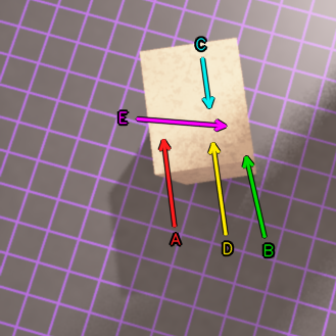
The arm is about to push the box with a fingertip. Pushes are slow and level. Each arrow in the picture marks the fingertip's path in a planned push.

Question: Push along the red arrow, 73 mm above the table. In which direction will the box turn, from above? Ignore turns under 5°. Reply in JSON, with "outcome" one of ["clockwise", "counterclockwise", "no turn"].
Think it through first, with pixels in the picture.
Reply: The push goes from (174, 225) to (163, 140).
In the picture, it goes mostly up.
The center of mass is at (207, 122). Projected to the push's height, it's at (198, 107).
The push's line passes left of the center of mass.
Pushing up, left of the center of mass, turns it clockwise.
Answer: {"outcome": "clockwise"}
